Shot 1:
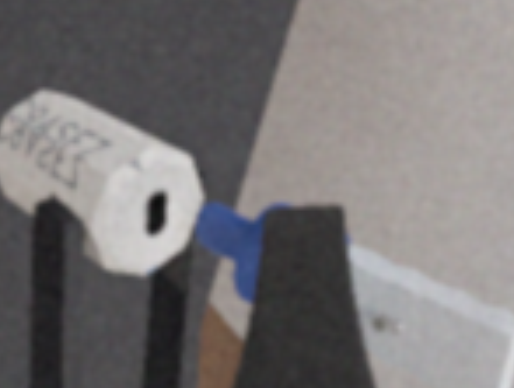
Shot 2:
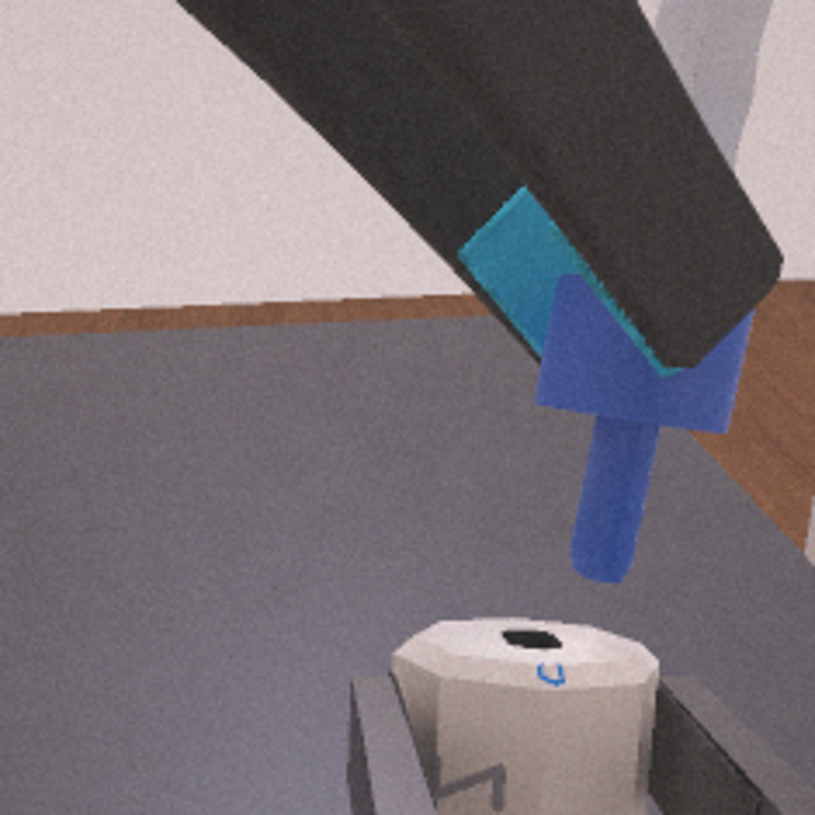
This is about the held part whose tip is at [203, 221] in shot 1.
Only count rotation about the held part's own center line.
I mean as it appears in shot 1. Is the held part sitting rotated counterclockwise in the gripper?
no
